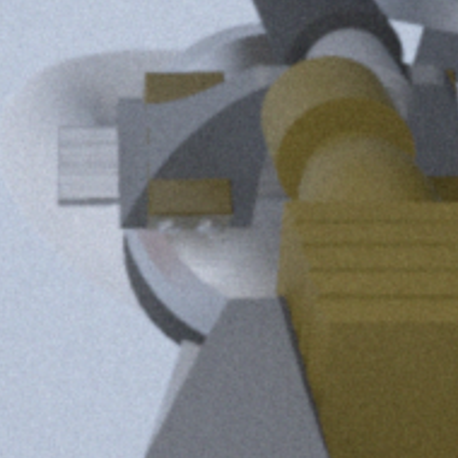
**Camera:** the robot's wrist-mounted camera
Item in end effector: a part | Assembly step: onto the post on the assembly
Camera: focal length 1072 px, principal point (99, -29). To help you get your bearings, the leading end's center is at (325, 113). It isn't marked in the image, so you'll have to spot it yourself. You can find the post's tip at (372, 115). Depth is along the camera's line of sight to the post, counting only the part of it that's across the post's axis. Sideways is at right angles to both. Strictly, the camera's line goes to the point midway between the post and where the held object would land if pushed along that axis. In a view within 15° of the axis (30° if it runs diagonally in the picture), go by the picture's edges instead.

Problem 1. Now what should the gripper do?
Shift the part 6.5 mm to the right and 4.4 mm away from the viewer. Then guide it straight on.
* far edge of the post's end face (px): (385, 142)
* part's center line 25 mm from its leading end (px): (363, 199)
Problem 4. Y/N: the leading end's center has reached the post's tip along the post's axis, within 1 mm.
yes
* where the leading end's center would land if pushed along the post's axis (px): (324, 111)
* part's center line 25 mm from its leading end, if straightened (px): (363, 196)
